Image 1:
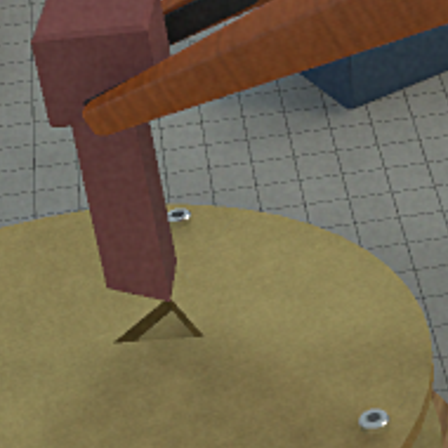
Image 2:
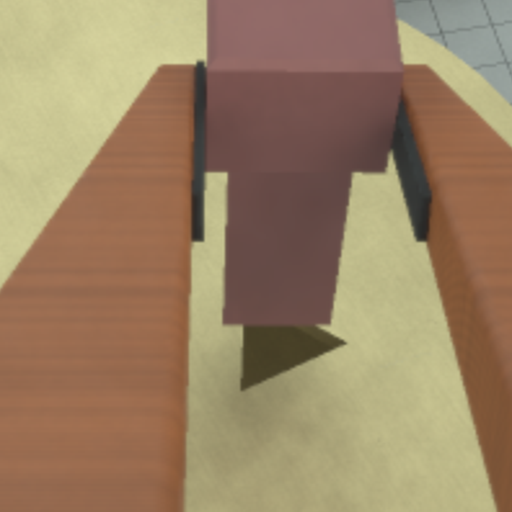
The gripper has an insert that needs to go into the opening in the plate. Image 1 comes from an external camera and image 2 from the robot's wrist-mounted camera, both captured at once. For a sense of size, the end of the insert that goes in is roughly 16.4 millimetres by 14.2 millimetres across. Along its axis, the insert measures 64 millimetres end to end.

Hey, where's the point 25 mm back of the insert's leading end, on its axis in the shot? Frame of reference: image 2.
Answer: [283, 202]

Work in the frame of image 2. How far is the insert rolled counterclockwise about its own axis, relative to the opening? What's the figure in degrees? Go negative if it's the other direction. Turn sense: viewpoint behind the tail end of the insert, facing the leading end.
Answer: -27.1

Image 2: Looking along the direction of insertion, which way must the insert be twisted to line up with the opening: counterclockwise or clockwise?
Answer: counterclockwise

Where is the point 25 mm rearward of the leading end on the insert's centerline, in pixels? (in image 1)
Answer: [130, 182]

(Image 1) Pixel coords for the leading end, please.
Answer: [151, 285]

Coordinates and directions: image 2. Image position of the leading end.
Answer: [275, 301]

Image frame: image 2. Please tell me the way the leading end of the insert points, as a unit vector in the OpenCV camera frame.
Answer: [-0.01, 0.68, 0.74]

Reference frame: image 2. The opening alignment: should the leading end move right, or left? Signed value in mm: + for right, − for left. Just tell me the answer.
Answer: 0.9

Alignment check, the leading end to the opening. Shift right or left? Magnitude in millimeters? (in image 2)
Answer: 0.9 mm right

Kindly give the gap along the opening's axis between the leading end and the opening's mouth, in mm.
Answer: 10.7

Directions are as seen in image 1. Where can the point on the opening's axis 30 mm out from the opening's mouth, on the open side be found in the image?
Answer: [137, 204]

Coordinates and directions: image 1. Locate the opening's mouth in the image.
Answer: [162, 325]

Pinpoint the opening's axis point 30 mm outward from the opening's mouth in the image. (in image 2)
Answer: [288, 227]

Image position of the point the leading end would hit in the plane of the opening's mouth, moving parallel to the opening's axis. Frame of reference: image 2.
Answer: [272, 338]

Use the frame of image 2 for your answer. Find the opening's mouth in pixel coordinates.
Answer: [278, 339]

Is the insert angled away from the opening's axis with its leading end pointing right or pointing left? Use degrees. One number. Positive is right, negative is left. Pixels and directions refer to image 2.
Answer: 0.0

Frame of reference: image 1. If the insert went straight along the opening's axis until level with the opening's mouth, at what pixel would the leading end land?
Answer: [160, 327]

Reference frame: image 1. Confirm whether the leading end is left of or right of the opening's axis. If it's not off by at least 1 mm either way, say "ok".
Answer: ok
